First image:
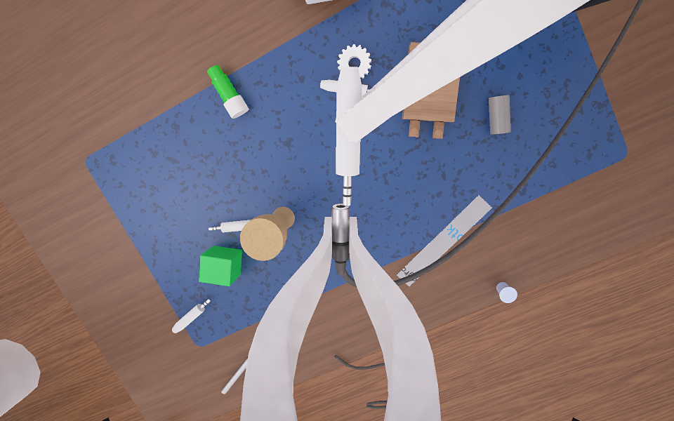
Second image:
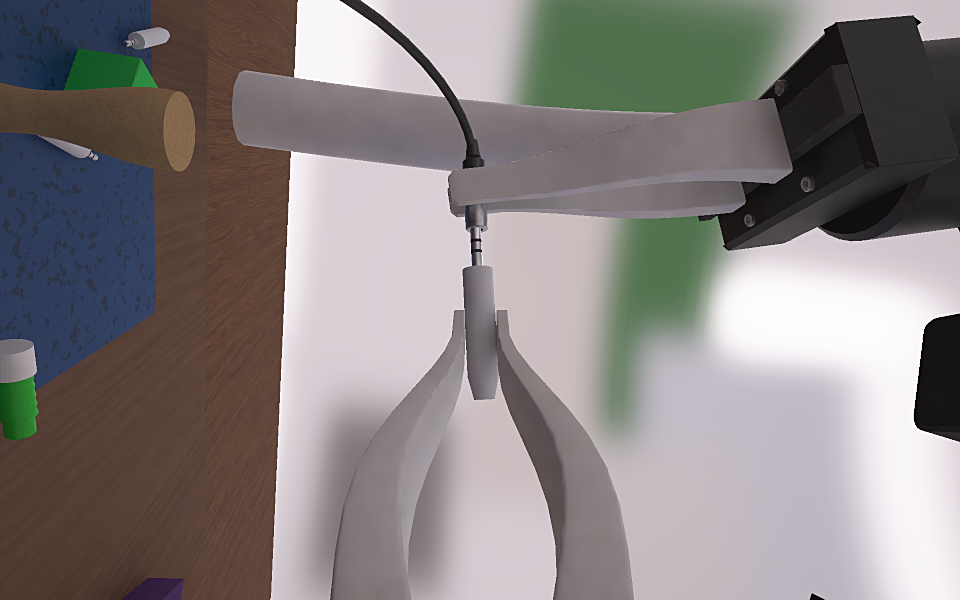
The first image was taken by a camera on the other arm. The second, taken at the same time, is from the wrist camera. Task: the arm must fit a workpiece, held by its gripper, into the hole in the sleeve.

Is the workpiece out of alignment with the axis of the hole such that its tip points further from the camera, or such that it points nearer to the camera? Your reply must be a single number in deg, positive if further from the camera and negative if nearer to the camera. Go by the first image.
0

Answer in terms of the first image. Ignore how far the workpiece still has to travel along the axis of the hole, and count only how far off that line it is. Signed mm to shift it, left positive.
3 mm

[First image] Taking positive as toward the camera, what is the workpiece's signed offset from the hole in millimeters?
-1 mm

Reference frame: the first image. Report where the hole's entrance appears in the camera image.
[340, 206]

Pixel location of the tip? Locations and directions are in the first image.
[346, 205]

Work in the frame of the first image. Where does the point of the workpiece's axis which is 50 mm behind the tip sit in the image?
[349, 80]

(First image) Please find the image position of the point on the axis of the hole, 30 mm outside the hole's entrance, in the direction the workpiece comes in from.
[340, 134]

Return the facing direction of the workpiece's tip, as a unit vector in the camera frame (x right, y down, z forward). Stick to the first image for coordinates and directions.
[-0.01, 0.94, 0.33]

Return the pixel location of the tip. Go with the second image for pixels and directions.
[475, 227]

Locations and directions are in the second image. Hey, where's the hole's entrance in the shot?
[477, 229]

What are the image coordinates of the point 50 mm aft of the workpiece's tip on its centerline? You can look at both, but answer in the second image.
[483, 383]

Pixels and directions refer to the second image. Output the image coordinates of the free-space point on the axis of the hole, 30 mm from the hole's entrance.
[481, 319]

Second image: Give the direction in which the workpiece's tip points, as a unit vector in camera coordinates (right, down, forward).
[-0.05, -0.98, 0.20]

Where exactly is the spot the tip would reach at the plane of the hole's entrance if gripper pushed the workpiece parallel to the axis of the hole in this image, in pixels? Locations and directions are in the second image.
[475, 227]

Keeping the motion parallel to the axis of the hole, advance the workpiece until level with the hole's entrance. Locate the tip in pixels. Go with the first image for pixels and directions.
[346, 205]
